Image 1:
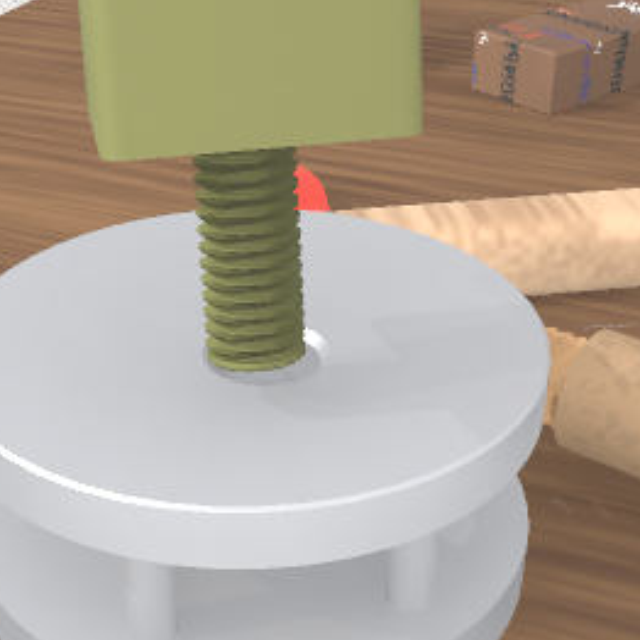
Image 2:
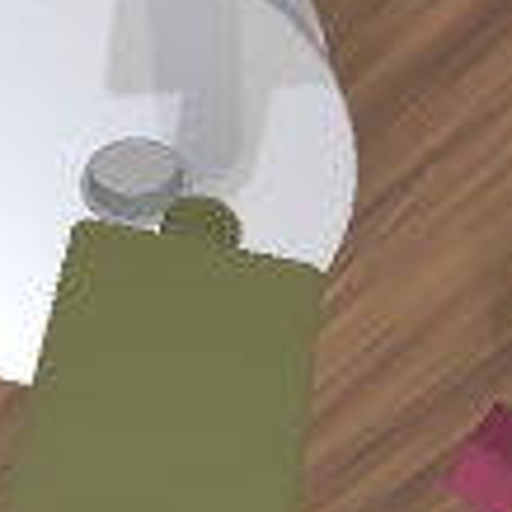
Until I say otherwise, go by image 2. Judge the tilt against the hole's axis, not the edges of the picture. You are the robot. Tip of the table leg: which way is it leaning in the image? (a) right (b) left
a
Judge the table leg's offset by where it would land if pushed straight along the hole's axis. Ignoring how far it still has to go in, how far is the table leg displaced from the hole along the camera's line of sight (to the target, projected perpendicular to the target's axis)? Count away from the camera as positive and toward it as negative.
+4.1 mm
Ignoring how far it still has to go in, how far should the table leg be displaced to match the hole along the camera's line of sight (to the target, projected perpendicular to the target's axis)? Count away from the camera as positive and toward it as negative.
-4.1 mm
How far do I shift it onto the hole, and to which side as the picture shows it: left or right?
7.1 mm to the left
